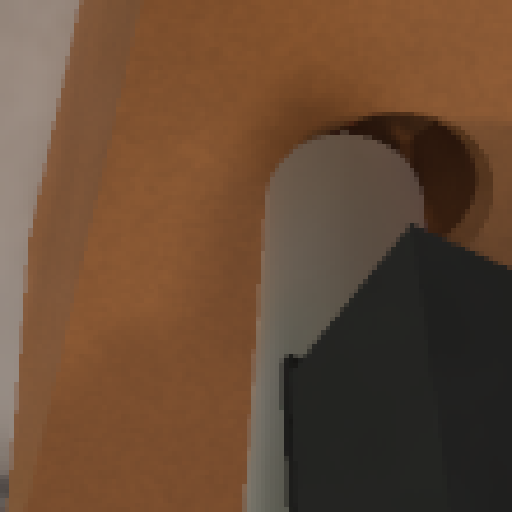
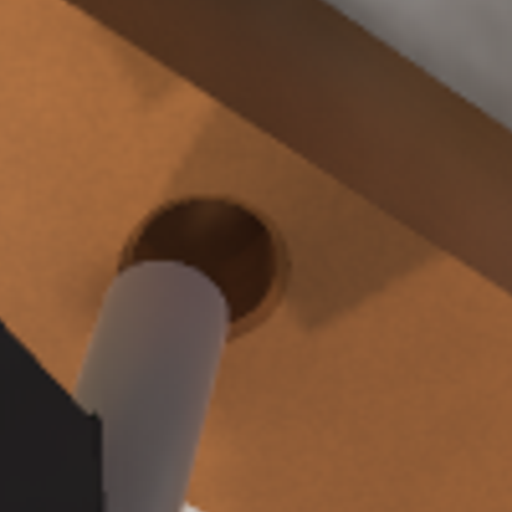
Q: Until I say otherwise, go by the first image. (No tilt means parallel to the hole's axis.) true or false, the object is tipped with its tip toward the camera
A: false

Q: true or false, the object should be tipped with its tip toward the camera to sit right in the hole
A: true

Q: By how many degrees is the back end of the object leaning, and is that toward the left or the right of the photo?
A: 5°, toward the left.

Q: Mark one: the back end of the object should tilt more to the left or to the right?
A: right

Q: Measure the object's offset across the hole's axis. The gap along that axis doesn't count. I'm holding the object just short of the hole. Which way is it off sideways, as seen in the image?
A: Left.

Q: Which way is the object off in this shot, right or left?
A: It's off to the left.

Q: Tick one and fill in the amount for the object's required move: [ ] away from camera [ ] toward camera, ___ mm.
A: Away from camera, 2 mm
